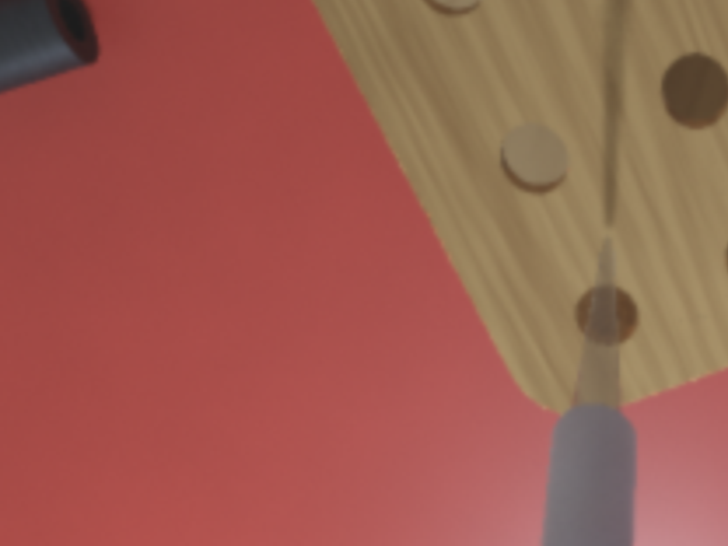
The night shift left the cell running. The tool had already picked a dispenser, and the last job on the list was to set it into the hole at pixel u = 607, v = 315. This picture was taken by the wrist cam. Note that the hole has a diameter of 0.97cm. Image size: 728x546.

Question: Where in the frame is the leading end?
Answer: (608, 240)
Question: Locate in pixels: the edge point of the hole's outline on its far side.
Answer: (602, 345)
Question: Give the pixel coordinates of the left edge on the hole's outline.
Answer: (575, 309)
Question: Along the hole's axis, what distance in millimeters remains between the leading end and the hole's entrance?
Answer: 1.1 mm
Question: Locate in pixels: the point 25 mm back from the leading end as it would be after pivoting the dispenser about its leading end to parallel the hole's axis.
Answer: (597, 315)
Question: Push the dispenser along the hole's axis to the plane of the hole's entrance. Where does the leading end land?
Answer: (608, 237)
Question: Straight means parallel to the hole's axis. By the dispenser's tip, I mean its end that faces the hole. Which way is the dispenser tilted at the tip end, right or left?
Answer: Left
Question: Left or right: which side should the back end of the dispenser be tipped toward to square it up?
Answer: Left
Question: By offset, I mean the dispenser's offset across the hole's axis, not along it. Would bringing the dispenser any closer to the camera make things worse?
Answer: Yes
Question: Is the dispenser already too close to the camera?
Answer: Yes
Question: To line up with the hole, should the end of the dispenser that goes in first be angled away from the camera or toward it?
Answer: away
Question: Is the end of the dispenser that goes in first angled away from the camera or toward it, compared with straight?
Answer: toward
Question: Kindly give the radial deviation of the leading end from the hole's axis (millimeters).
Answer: 11.9
